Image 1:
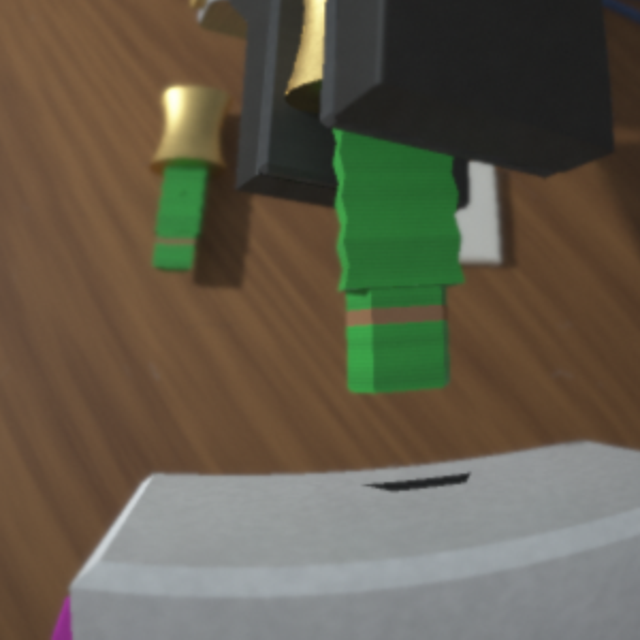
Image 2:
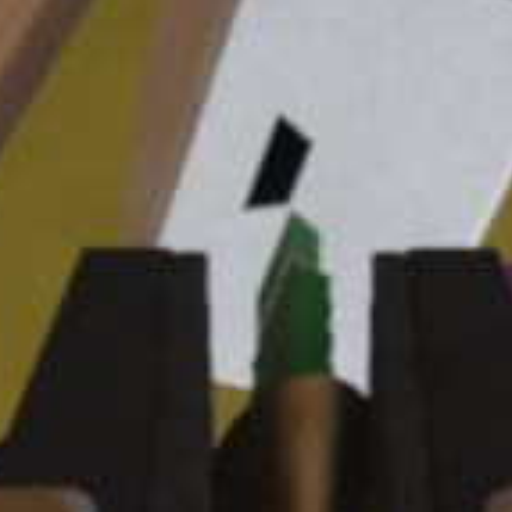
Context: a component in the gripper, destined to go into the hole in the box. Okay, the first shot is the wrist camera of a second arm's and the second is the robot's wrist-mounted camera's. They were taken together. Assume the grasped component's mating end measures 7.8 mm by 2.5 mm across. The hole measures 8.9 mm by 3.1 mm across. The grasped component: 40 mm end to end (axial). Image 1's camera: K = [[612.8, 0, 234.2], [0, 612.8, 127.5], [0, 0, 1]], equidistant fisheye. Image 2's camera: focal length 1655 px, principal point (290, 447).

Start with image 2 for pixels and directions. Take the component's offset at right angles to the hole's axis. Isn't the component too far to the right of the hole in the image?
Yes
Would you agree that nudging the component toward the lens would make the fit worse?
No
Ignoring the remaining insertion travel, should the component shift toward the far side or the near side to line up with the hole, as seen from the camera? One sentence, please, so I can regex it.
It should shift toward the near side.
